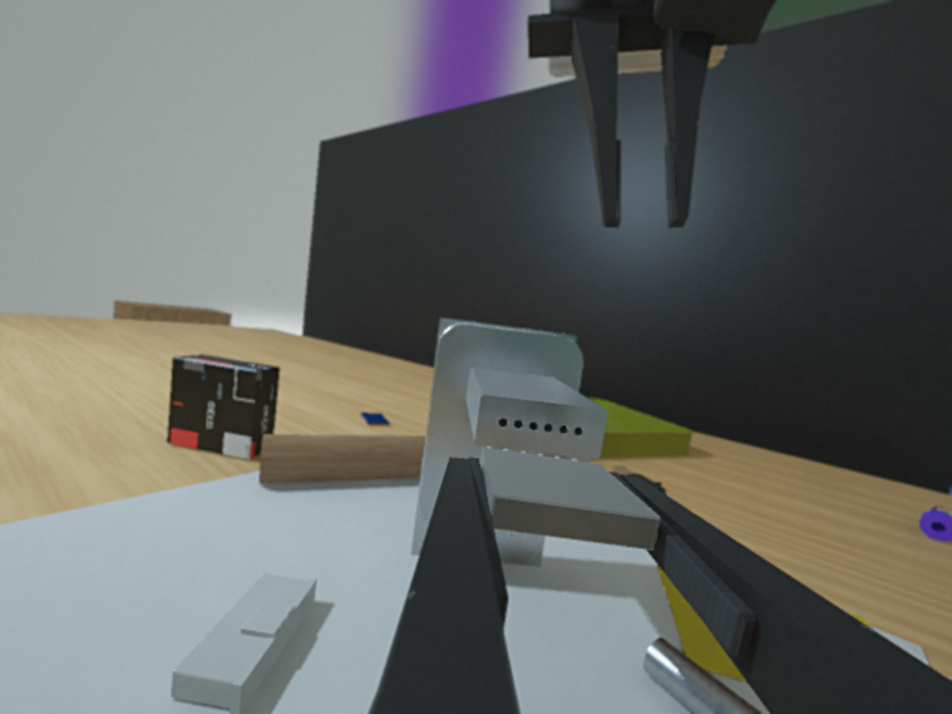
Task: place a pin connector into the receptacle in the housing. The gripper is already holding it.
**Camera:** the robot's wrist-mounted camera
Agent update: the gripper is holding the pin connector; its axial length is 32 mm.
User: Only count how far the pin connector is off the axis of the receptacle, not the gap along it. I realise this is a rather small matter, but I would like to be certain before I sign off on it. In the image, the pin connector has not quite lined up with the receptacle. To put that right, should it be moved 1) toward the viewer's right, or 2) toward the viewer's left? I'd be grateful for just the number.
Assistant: 1

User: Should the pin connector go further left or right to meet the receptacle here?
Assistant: right

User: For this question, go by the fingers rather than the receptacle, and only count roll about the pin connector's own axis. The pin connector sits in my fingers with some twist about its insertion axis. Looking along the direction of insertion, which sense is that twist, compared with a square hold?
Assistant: Clockwise

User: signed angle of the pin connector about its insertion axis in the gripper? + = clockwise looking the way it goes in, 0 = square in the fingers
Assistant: +2°

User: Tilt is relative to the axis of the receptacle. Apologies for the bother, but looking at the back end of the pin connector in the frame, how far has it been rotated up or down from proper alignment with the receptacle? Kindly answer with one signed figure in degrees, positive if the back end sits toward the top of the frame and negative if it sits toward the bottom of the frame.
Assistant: +4°

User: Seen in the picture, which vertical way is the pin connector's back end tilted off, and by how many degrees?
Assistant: Up, 4°

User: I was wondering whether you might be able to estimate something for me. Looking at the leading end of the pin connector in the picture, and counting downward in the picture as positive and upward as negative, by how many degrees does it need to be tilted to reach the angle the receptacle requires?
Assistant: -4°

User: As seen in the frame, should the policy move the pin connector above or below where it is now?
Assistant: Above

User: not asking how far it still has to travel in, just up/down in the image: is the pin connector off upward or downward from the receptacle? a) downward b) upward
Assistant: a

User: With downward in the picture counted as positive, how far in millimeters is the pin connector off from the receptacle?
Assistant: +3.0 mm
